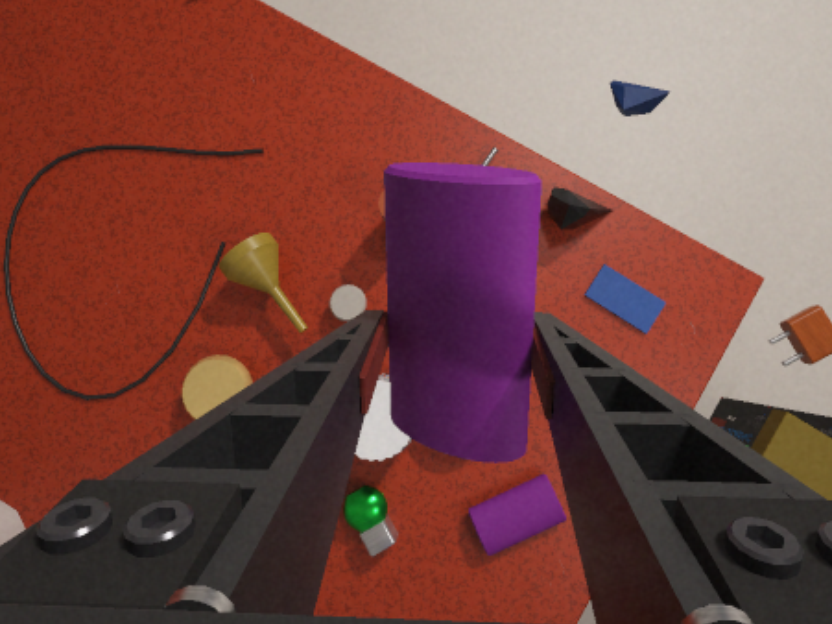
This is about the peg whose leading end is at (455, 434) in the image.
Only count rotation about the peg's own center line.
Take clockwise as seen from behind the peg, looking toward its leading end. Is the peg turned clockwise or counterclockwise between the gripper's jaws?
Clockwise

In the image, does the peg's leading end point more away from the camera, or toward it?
Away

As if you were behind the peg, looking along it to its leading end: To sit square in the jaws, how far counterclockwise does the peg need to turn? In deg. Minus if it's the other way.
30

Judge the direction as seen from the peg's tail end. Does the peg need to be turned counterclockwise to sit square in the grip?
Yes
